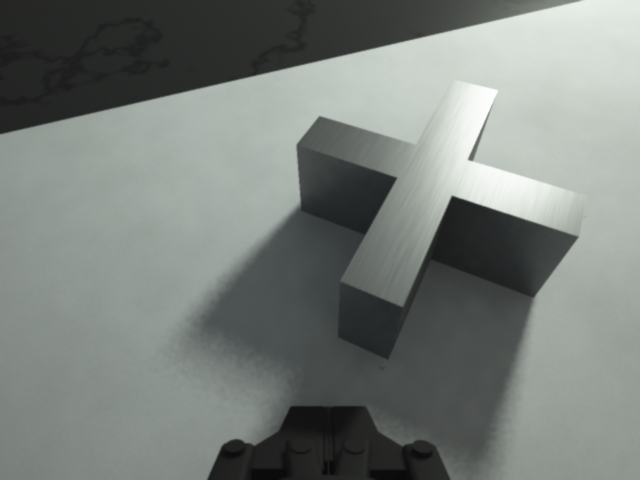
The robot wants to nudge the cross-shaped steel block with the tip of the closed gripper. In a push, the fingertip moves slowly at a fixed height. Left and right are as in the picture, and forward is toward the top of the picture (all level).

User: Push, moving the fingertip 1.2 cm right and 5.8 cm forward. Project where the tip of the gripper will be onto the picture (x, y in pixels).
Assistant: (358, 254)

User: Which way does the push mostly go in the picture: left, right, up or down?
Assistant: up

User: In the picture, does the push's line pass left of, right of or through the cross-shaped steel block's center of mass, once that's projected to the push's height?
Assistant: Left of it

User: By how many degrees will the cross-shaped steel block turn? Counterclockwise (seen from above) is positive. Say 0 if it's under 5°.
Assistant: -10
